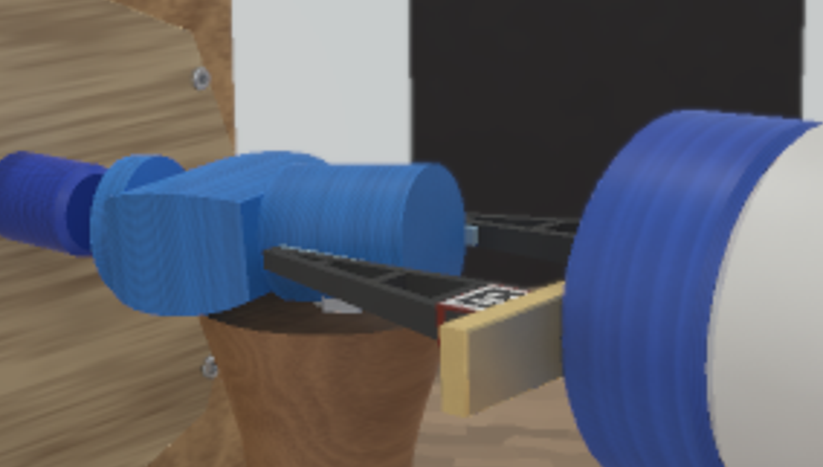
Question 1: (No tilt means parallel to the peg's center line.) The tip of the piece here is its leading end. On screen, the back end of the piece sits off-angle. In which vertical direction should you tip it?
Down
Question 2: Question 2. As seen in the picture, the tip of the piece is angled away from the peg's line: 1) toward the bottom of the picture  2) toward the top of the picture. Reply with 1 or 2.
1
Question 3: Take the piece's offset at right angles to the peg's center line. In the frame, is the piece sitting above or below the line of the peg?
Below
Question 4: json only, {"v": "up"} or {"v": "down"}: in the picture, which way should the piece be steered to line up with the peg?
{"v": "up"}
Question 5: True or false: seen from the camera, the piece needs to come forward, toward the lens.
True
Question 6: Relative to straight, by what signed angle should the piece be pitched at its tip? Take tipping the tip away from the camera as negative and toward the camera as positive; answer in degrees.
-10°
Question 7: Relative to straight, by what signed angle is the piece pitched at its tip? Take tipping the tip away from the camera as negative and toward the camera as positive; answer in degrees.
+10°
